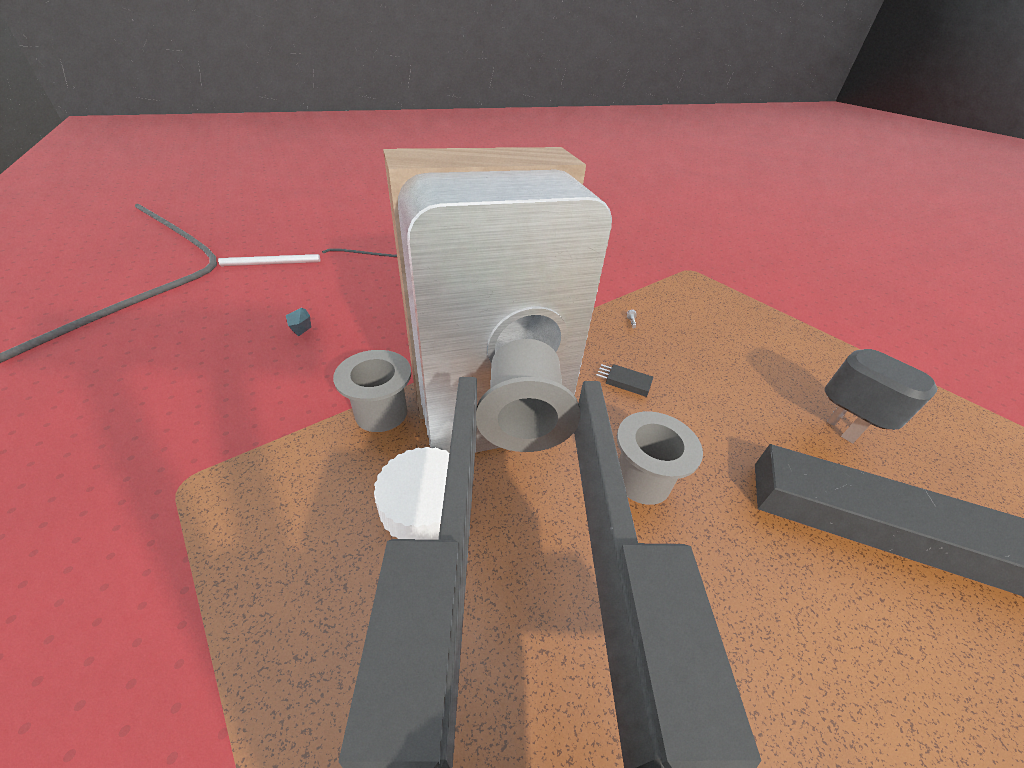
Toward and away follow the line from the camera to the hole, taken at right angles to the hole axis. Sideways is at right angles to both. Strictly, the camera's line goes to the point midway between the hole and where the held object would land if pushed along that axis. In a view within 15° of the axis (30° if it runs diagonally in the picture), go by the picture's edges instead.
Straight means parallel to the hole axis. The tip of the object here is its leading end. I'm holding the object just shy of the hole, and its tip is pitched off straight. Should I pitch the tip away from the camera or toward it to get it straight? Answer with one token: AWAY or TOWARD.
TOWARD
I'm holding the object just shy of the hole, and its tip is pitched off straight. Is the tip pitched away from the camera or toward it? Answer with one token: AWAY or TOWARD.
AWAY
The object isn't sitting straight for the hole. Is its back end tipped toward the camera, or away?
Toward
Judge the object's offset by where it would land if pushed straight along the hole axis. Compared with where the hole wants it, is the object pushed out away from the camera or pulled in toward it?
Pushed out
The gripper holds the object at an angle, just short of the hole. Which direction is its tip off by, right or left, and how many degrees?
Right, 15 degrees
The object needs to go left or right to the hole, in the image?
Right
